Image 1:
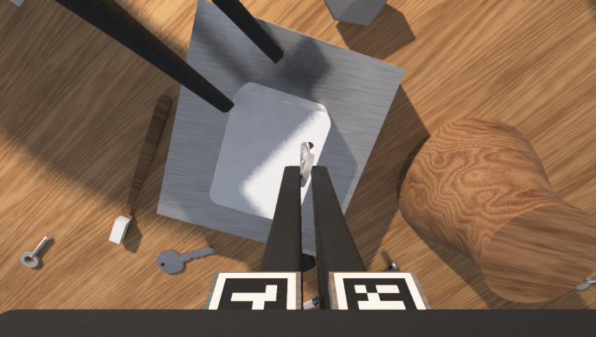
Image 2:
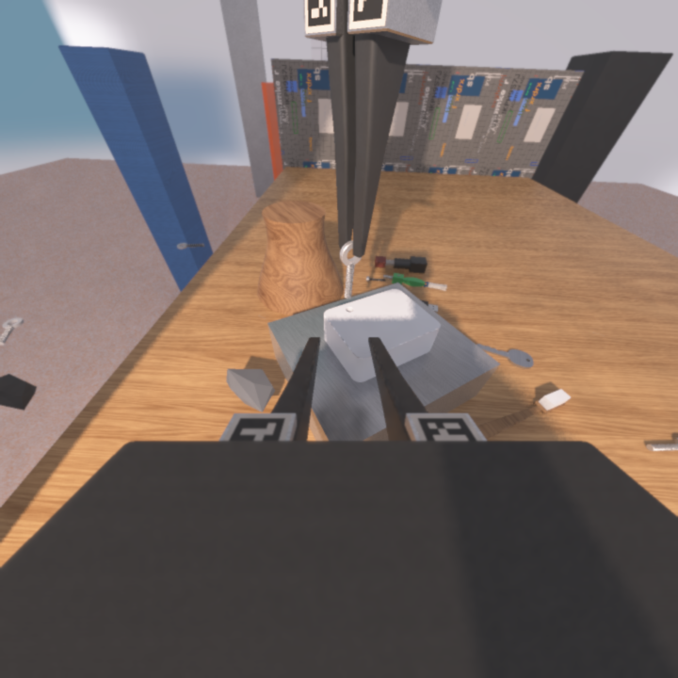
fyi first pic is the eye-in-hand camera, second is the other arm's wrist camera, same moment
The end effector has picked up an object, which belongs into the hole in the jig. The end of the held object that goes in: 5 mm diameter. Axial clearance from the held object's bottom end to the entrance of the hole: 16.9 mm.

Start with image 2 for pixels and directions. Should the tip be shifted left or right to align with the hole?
right

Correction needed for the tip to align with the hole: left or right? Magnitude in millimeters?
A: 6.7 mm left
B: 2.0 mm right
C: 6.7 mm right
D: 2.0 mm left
B

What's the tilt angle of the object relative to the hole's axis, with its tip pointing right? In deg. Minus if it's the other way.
-1

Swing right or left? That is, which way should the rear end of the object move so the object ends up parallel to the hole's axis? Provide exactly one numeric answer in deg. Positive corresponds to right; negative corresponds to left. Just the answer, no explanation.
-1

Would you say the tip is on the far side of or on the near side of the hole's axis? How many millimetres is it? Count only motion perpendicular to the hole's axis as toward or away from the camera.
near side, 6.4 mm
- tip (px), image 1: [305, 146]
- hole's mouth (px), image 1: [308, 147]
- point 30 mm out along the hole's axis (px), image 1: [310, 165]
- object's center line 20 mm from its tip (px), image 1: [305, 159]
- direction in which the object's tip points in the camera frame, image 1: [0.02, -0.38, 0.92]
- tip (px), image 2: [347, 296]
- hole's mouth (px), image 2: [349, 309]
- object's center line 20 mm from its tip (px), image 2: [350, 272]
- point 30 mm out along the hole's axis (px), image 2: [352, 276]
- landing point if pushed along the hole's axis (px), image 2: [346, 314]
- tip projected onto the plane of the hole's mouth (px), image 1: [304, 136]

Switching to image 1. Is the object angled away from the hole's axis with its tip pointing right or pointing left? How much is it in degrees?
right, 1 deg

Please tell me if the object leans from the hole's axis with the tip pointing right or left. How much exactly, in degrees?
right, 1 deg
